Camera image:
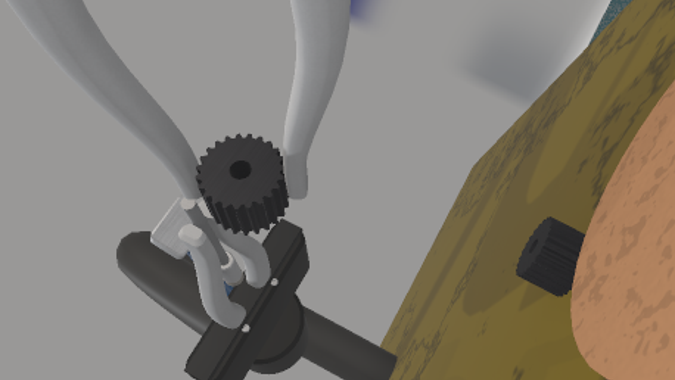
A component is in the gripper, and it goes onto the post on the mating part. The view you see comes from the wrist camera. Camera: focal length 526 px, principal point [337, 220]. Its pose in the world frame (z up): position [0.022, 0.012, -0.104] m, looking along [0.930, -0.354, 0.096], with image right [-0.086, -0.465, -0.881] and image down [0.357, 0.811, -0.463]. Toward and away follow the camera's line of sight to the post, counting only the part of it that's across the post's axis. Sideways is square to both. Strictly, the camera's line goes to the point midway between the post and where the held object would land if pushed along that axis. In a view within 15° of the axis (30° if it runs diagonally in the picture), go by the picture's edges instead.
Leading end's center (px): [249, 198]
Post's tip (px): [187, 202]
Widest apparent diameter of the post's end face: 15 px
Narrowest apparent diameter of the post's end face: 13 px
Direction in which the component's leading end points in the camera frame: [0.00, 0.45, 0.89]
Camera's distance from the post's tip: 21.7 cm
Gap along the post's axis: 2.7 mm
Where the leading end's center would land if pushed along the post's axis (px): [250, 201]
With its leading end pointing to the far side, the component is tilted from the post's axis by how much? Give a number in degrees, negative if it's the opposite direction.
-2
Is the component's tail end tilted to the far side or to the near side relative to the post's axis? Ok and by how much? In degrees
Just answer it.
2 degrees to the far side
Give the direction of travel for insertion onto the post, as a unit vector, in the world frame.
[0.99, 0.00, -0.11]
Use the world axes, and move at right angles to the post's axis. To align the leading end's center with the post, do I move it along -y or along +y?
+y
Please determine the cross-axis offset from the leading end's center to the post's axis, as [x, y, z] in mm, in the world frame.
[2.4, 11.8, 21.7]
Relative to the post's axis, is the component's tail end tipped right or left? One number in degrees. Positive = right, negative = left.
2
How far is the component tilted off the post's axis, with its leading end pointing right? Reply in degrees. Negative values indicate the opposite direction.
-2
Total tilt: 3 degrees
